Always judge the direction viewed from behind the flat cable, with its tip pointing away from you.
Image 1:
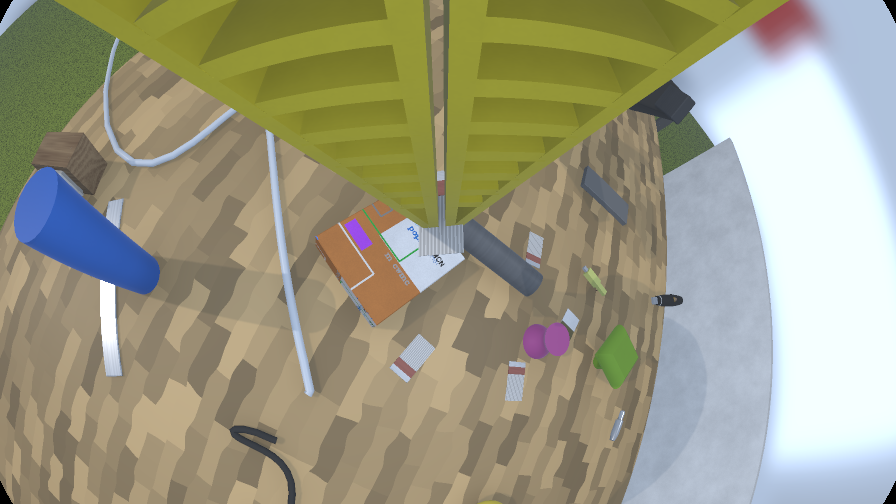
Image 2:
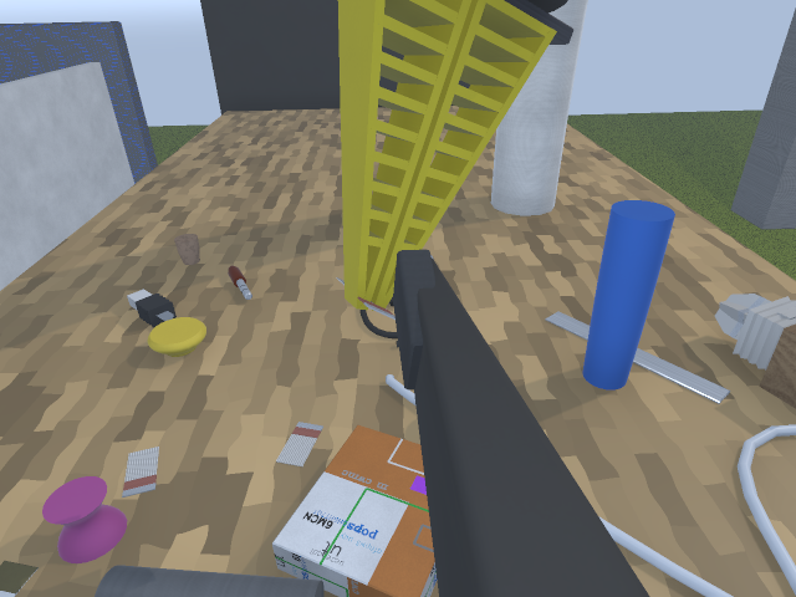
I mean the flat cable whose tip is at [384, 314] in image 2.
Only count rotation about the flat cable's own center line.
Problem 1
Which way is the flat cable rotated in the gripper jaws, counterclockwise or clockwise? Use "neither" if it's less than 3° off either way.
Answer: Counterclockwise
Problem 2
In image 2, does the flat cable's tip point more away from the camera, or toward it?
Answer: Toward
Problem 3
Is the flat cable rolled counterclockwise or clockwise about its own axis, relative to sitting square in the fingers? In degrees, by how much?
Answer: Counterclockwise, 16°
